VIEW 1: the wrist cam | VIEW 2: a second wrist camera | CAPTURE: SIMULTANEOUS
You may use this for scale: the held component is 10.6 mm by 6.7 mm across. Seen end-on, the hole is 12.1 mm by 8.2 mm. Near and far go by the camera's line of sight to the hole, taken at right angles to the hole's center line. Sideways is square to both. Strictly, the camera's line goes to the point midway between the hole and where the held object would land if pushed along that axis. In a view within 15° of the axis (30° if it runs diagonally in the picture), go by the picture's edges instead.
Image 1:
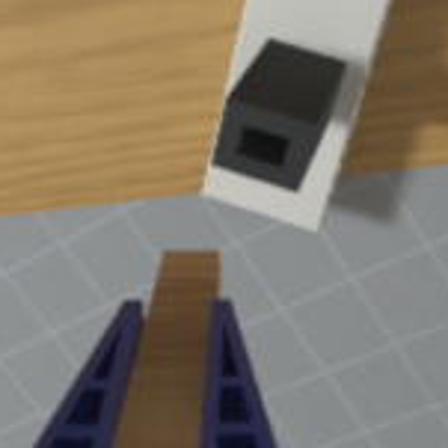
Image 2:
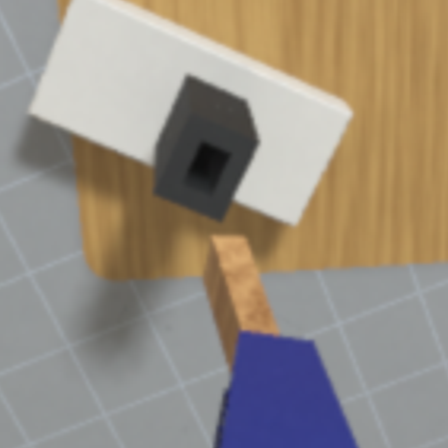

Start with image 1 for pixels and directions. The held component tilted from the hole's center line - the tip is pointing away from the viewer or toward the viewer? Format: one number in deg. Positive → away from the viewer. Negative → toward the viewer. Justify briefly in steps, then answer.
Tip at (192, 266)
50 mm back along its center line: (171, 388)
If it were straight, that would be at (93, 440)
The difference has a component of 71.1 px toward the viewer
At about 5.08 px/mm, that's 71.1 / 5.08 = 14.0 mm
Its rear end leans asin(14.0 / 50) = 16° that way, so its tip points away from the viewer
Final answer: 16

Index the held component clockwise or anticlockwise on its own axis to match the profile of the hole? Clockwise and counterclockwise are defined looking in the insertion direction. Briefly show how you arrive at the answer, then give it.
Across its tip, its midline runs from (167, 267) to (217, 266)
Matched to the hole, that would run from (167, 260) to (217, 272)
So it's rolled about 16° anticlockwise
Final answer: clockwise

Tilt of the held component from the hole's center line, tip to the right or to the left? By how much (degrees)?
7° left

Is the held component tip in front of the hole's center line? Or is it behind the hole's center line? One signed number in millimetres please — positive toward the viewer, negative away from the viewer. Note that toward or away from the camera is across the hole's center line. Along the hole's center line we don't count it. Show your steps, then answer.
Image 1: tip at (192, 266), hole at (262, 146)
Image 2: tip at (222, 257), hole at (206, 168)
Let g be the gap along the axis, d the offset away from image 1's camera, and s the offset to the right in image 1
s ≈ -0.3 mm
In image 1 it looks 26.4 mm out along the axis: 0.47 g + 0.88 d = 26.4
In image 2 it looks 17.5 mm out along the axis: 0.29 g - 0.67 d + 0.68 s = 17.5
Solving: g = 58.4 mm, d = -1.2 mm
Final answer: 1.2
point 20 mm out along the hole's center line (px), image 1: (241, 182)
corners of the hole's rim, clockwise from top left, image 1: (242, 123), (290, 139), (282, 168), (235, 153)
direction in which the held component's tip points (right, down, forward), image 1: [-0.01, -0.29, 0.96]
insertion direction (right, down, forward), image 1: [0.22, -0.46, 0.86]
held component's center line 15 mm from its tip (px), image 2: (238, 304)
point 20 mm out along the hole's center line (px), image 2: (209, 193)
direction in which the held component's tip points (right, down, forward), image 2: [-0.19, -0.64, 0.75]
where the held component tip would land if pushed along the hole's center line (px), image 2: (211, 171)
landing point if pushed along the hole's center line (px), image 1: (263, 141)

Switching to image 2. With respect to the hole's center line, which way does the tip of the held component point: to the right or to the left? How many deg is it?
6° left
